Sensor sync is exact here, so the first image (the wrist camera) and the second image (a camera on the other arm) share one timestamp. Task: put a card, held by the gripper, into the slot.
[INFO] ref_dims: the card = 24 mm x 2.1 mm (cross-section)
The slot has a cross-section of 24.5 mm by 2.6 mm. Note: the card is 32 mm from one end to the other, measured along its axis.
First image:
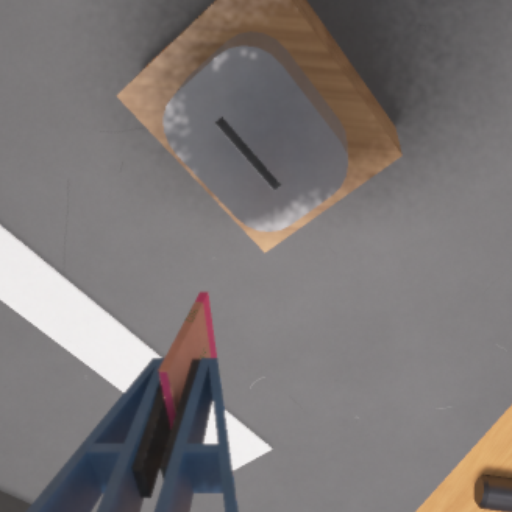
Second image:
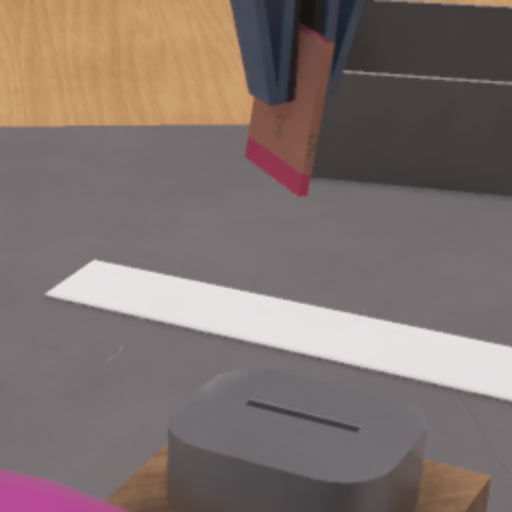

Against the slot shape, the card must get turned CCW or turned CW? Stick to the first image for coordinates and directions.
CCW
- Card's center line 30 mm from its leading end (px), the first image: (174, 408)
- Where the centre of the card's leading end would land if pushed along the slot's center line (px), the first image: (230, 255)
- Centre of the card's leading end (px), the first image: (209, 331)
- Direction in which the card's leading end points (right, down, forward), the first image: [0.09, -0.57, 0.81]
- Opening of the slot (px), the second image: (301, 414)

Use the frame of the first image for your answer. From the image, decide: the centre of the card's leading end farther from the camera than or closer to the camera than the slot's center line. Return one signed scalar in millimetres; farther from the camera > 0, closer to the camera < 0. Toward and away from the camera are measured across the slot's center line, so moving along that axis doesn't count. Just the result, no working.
32.8

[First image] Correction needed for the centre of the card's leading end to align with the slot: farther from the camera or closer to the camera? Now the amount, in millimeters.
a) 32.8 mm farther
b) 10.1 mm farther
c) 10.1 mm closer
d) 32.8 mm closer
d

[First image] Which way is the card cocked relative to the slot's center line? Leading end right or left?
Right

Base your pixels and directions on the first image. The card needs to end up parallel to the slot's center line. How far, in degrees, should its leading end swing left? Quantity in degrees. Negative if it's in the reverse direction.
6
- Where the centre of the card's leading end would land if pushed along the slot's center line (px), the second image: (265, 345)
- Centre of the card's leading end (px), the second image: (275, 176)
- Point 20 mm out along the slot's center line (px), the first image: (240, 184)
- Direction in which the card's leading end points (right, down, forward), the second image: [-0.04, 0.86, 0.52]
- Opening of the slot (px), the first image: (249, 155)
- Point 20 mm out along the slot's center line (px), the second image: (308, 326)
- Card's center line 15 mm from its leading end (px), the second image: (286, 107)
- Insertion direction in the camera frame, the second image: [0.06, 0.86, 0.51]

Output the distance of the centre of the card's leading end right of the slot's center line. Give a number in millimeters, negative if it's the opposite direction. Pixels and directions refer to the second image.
-8.6
